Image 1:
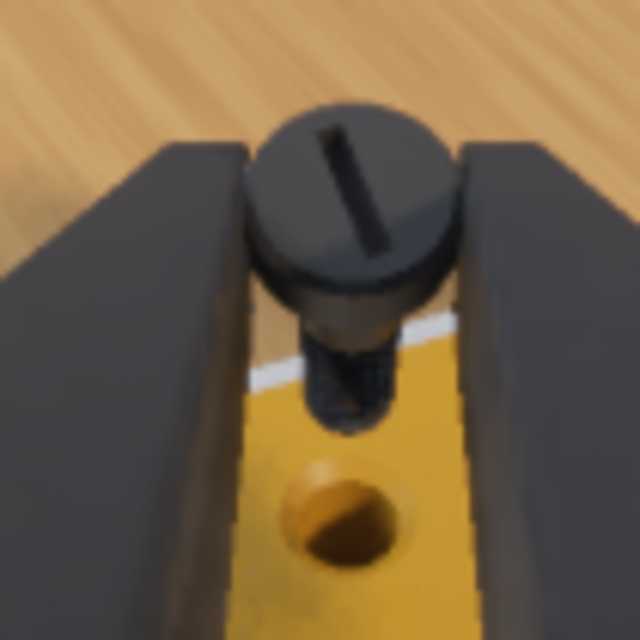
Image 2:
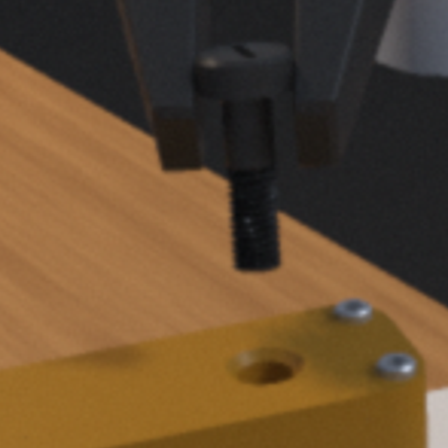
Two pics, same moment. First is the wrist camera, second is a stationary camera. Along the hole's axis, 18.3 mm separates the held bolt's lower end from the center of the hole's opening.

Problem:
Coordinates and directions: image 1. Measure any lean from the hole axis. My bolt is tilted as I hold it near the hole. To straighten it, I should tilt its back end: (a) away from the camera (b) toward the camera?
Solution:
a

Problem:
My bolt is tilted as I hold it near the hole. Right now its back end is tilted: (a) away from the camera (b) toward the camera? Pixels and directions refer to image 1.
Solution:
b

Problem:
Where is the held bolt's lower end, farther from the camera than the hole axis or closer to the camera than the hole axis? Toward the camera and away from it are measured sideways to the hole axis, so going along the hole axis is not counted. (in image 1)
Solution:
farther

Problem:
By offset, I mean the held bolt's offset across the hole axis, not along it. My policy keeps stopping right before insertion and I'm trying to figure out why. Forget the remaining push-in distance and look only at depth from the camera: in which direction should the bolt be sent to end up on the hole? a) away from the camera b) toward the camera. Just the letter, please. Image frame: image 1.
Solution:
b

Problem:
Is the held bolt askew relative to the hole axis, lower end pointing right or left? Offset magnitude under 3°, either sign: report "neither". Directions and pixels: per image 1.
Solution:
neither

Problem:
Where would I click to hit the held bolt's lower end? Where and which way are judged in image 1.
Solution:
(348, 394)

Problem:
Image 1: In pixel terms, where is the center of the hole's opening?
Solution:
(348, 515)

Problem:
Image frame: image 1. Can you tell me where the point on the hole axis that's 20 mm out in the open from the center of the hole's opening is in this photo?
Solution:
(349, 394)

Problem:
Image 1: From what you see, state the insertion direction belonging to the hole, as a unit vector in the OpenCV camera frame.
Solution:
[0.00, 0.74, 0.67]

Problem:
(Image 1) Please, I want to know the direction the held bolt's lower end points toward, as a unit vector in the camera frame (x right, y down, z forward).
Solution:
[-0.01, 0.62, 0.79]

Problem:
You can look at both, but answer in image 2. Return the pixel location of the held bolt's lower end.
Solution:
(257, 266)

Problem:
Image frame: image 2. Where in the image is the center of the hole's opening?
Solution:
(264, 366)

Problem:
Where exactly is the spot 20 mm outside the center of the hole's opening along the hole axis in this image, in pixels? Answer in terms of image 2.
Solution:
(256, 253)

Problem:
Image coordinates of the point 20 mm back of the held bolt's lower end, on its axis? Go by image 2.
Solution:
(249, 141)

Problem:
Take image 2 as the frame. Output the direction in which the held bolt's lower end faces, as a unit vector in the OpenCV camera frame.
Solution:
[0.07, 0.95, 0.31]

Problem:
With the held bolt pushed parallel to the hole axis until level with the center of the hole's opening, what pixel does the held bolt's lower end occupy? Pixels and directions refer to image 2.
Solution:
(264, 369)

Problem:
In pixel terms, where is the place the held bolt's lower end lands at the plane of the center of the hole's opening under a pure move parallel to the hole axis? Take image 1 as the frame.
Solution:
(348, 504)
